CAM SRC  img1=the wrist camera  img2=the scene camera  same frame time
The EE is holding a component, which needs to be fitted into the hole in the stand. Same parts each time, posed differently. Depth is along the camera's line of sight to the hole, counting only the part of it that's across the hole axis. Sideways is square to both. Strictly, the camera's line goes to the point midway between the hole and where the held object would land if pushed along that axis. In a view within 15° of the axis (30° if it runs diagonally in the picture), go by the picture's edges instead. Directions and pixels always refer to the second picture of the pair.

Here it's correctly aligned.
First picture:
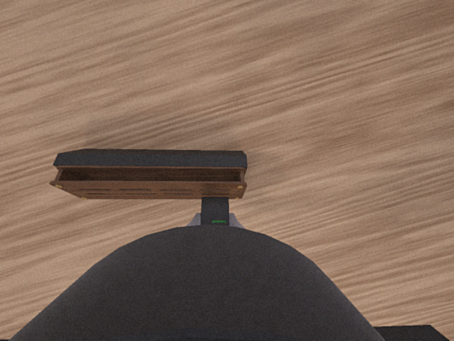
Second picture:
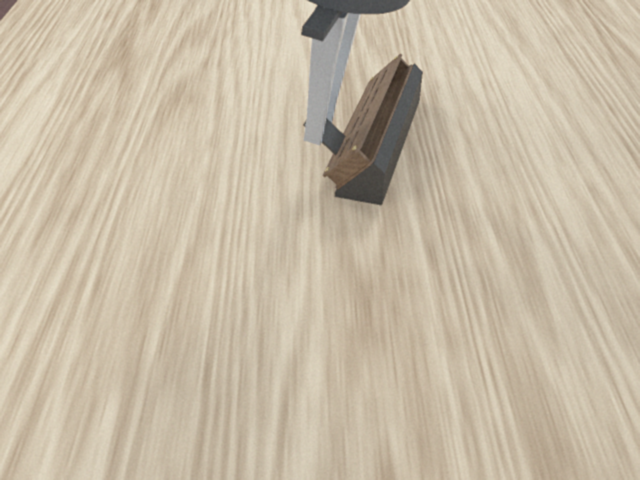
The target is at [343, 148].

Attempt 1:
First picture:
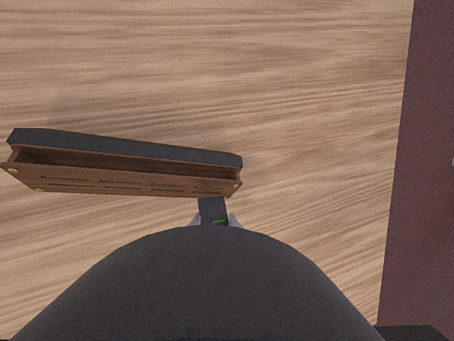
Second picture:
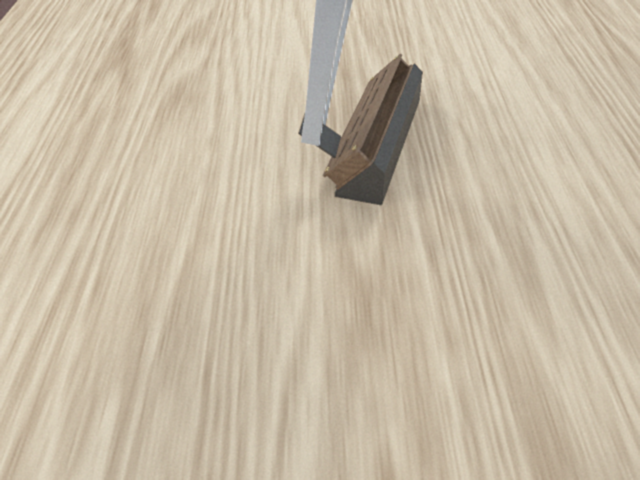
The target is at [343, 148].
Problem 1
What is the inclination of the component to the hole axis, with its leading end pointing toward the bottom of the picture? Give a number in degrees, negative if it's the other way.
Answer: -8

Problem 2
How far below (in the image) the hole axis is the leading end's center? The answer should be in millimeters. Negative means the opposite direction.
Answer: 2.1

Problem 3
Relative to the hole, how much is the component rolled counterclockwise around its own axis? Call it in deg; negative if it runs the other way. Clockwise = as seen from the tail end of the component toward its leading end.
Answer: 0

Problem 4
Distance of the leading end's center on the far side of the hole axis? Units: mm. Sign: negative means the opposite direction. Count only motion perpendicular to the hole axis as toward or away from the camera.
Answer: -3.2

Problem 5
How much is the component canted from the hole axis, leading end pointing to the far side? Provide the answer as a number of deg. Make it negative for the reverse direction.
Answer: 4
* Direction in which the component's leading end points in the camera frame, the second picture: [0.80, 0.50, 0.33]

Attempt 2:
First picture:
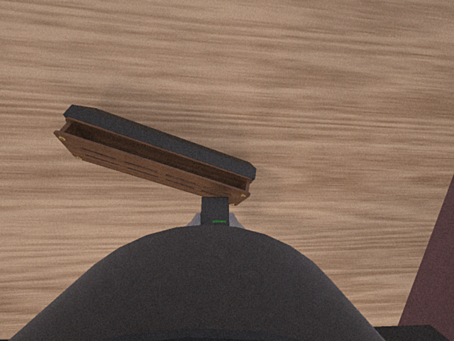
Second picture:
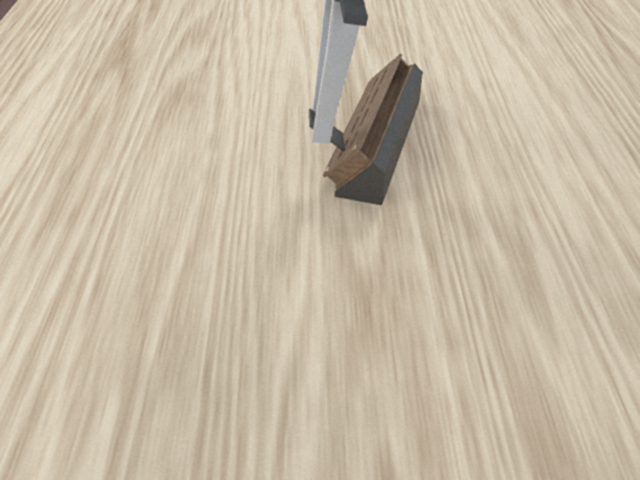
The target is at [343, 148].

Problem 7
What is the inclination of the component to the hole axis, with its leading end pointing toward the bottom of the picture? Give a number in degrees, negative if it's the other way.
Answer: -6

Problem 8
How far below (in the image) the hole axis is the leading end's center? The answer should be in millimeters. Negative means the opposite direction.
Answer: -3.2

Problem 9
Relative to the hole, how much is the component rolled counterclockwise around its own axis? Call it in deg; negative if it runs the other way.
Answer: 15

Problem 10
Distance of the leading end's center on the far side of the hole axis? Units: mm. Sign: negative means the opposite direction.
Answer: -2.4

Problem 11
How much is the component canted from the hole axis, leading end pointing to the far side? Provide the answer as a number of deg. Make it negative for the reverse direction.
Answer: 11
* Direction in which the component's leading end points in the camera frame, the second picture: [0.76, 0.48, 0.44]

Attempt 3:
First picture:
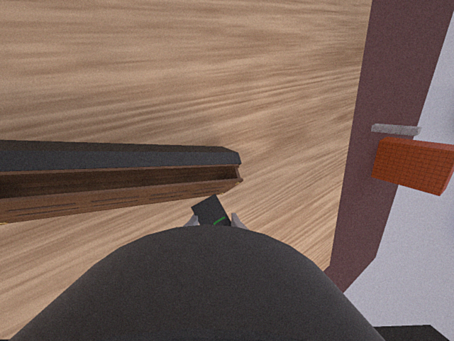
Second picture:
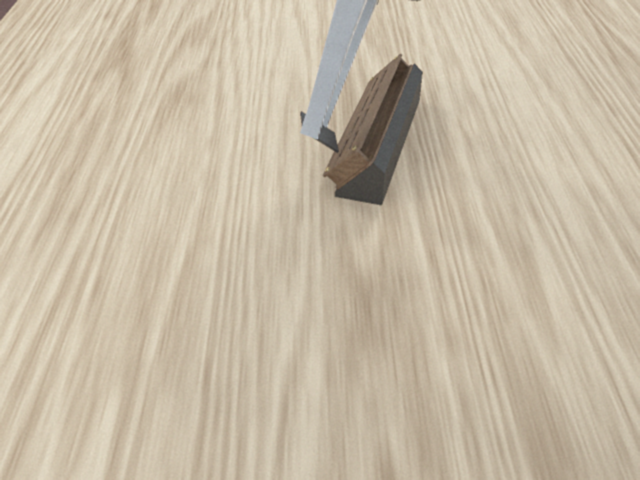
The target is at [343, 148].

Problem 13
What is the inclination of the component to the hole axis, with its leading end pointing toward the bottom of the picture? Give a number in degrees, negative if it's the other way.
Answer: -10

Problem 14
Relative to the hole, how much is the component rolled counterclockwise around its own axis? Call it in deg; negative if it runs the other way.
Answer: 14

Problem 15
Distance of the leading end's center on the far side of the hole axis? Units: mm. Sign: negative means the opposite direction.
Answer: 3.7

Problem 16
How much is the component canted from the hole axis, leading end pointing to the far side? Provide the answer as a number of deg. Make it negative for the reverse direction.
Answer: 15
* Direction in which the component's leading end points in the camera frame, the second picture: [0.77, 0.41, 0.49]
